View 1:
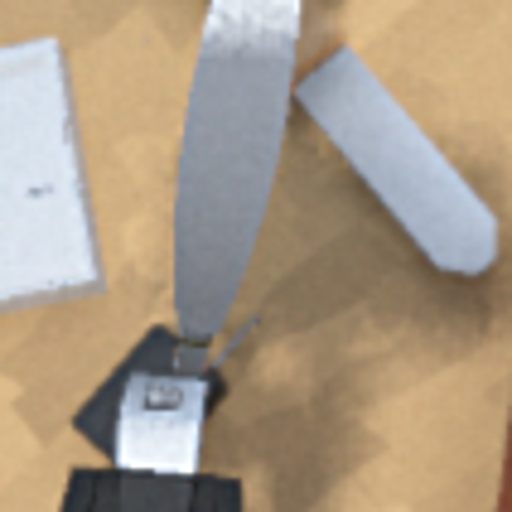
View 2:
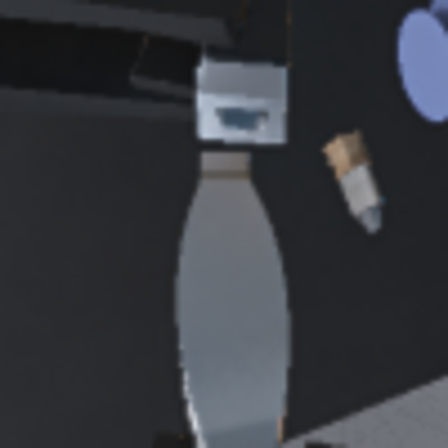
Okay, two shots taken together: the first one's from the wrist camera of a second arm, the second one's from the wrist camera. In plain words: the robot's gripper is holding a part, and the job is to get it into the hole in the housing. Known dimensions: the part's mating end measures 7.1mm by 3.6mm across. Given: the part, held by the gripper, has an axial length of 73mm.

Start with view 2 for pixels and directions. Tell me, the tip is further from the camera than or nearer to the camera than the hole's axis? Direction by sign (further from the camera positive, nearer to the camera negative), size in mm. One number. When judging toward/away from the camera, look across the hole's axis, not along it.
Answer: +3

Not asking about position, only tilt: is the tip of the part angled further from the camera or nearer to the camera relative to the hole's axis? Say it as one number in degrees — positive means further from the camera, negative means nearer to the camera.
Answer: -5

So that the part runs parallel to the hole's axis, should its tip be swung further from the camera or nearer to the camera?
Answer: further
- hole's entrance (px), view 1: (163, 398)
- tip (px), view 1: (190, 368)
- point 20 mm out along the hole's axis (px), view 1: (174, 230)
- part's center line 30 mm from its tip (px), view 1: (239, 97)
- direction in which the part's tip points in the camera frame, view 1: [-0.19, 0.91, 0.37]
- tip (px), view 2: (223, 159)
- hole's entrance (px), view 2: (241, 119)
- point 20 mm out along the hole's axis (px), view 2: (234, 231)
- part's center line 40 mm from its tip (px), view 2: (238, 412)
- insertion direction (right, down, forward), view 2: [0.01, -0.90, 0.43]
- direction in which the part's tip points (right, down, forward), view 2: [-0.09, -0.94, 0.33]
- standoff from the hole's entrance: 5 mm
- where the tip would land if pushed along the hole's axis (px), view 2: (225, 132)
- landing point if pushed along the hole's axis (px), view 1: (187, 408)
